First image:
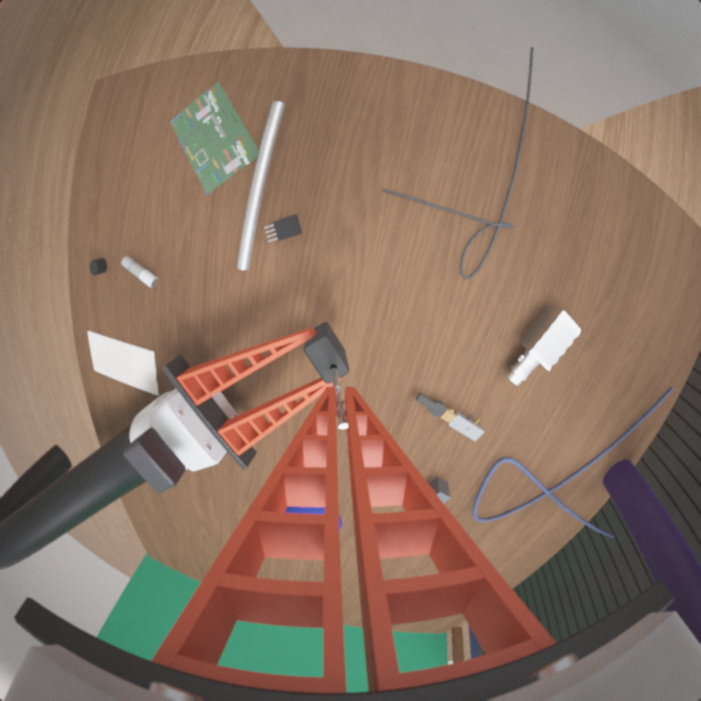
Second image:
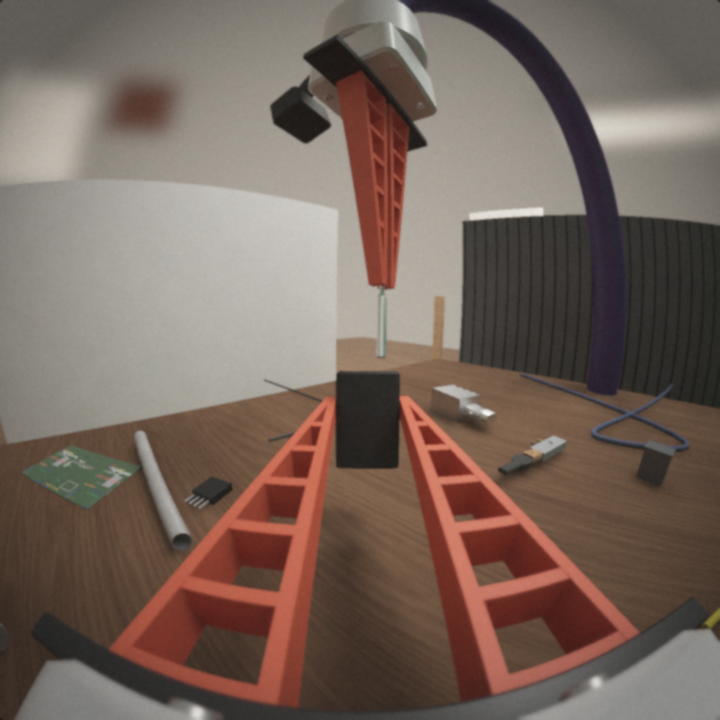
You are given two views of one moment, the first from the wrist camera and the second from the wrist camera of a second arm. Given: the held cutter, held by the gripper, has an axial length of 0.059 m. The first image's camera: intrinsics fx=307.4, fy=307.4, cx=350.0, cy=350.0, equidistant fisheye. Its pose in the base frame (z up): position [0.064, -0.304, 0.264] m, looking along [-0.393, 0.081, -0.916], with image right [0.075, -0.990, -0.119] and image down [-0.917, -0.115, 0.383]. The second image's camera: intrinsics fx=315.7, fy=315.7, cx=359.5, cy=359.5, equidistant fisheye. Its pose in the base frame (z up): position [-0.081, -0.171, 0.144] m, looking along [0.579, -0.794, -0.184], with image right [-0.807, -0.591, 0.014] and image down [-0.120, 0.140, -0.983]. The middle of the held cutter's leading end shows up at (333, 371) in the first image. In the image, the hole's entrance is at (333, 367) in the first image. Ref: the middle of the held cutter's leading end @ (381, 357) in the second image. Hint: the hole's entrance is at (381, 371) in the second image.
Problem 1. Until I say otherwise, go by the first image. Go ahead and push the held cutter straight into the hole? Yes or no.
No. Tilt the held cutter's tail end 2° left, pivoting on its leading end. Then guide it straight in.
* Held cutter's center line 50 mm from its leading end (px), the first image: (341, 414)
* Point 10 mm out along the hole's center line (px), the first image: (333, 374)
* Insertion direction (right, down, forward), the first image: [-0.07, -0.26, 0.96]
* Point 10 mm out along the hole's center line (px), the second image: (381, 347)
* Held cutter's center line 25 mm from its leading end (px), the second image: (382, 300)
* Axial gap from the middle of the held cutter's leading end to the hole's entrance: 0.006 m
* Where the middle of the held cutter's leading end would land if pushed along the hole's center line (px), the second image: (381, 371)
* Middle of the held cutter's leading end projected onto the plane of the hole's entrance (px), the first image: (333, 367)
